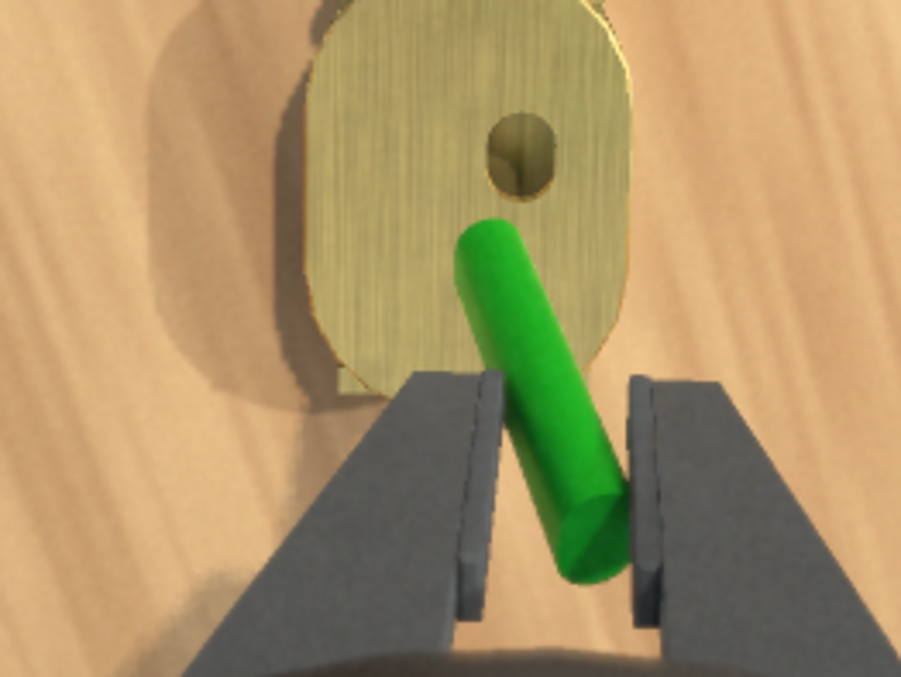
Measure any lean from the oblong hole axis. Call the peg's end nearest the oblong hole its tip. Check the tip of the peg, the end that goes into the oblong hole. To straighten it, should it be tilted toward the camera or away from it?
Away from it
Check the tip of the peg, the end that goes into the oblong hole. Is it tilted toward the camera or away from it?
Toward the camera
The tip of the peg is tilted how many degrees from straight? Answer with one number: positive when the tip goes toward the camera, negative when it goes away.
+17°
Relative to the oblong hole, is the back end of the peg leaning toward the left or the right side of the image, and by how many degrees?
Toward the right side, 13 degrees
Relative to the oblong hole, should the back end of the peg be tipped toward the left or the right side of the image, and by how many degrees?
Toward the left side, 13 degrees
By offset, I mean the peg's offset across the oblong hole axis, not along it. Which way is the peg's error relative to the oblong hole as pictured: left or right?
Left
